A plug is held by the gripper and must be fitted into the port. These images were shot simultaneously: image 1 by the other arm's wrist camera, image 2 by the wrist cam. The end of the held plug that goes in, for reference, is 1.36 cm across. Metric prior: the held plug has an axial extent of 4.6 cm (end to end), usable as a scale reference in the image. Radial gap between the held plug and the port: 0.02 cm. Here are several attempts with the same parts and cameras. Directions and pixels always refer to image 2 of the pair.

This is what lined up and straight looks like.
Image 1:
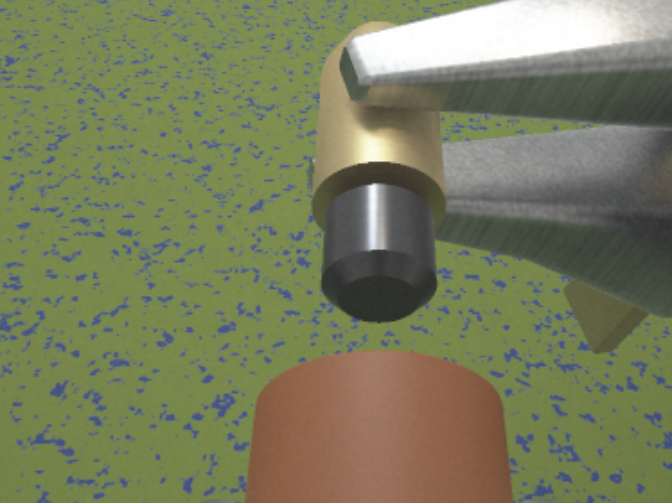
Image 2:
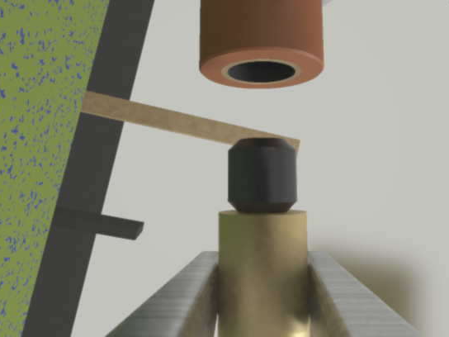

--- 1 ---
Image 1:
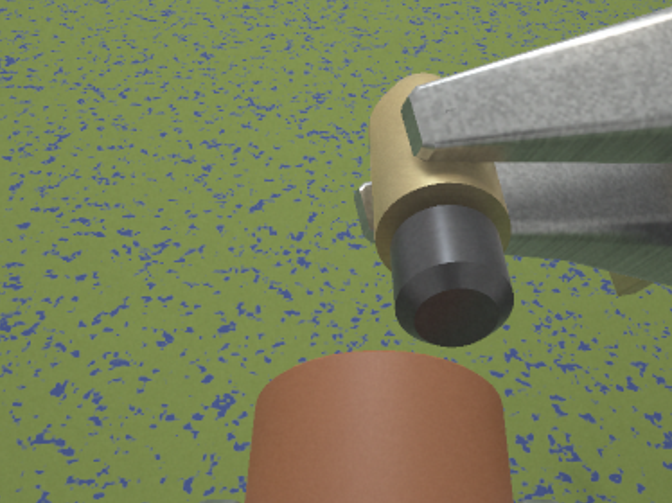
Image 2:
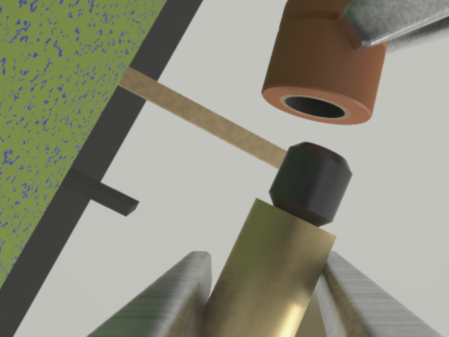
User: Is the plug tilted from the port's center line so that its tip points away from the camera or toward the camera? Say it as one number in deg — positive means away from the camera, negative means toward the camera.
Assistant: 1
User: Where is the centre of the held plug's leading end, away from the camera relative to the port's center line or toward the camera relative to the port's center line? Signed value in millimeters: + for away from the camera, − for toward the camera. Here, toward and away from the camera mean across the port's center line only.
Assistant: -7.6
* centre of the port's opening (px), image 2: (314, 107)
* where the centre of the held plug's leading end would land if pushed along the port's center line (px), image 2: (336, 101)

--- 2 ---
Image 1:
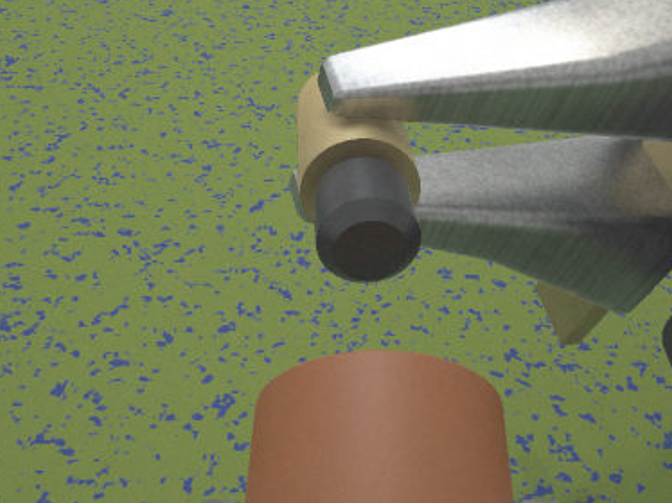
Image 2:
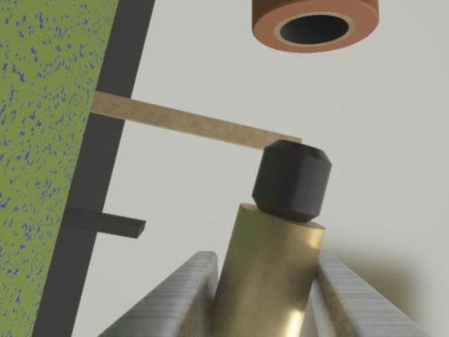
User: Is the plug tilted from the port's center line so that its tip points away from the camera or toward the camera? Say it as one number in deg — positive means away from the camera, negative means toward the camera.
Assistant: 0
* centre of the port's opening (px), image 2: (313, 30)
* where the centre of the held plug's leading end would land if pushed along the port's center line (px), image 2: (298, 31)

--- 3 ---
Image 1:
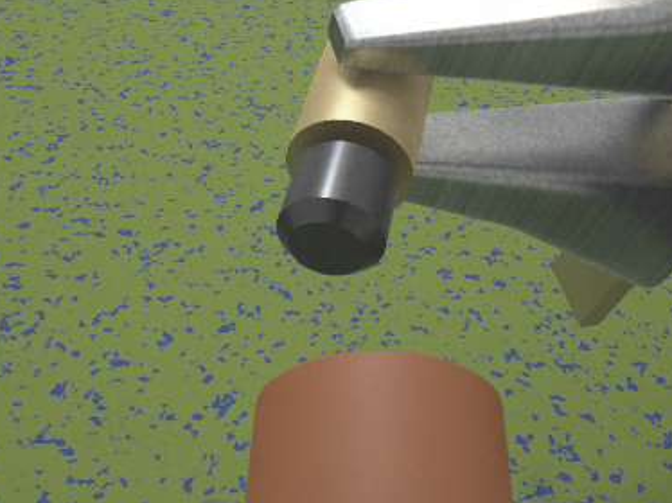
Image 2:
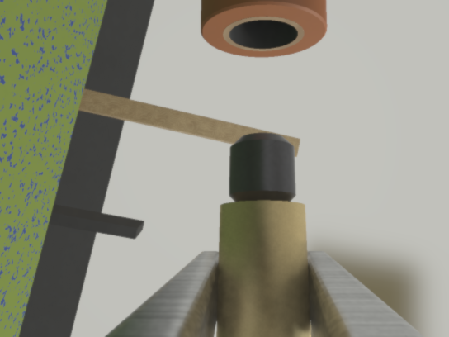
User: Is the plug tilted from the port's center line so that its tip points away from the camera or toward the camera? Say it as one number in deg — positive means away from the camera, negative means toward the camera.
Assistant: 10
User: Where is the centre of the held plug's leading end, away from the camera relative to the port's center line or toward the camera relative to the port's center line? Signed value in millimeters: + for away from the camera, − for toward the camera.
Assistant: 6.3
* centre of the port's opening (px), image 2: (263, 35)
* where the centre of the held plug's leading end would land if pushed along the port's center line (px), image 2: (261, 47)

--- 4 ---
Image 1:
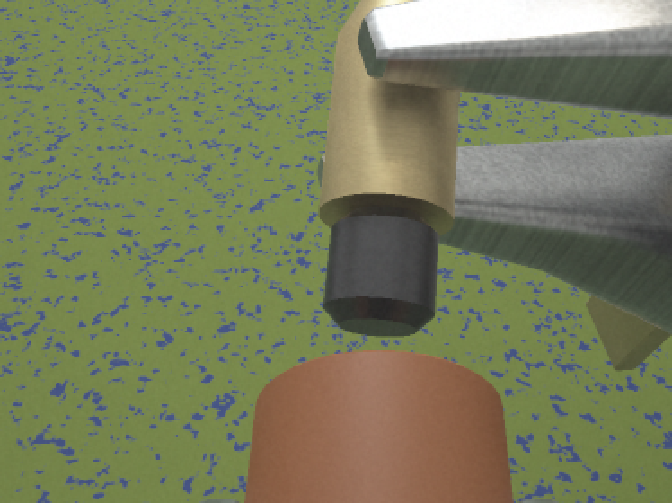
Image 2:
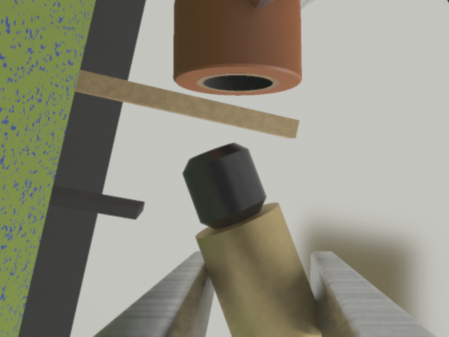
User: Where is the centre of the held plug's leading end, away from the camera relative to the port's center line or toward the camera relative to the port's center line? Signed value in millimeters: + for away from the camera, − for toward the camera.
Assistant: -0.7
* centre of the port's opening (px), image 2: (238, 83)
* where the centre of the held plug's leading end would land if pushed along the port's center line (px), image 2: (212, 82)
